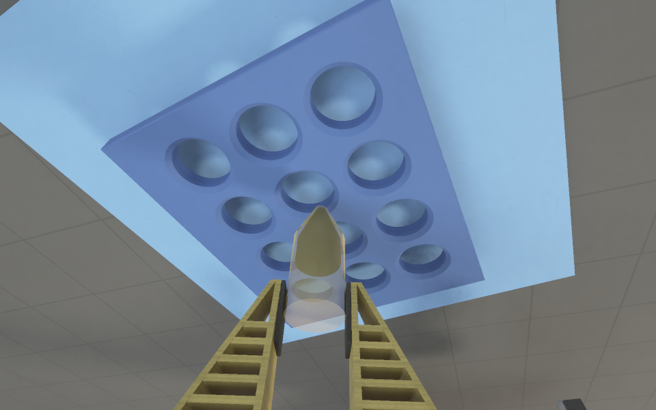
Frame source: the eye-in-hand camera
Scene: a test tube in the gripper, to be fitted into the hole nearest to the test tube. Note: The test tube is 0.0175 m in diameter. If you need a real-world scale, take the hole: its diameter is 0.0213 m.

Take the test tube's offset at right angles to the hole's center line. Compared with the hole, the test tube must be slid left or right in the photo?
Left
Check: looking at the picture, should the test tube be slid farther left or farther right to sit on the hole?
Farther left
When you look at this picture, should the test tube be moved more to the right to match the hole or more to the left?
left
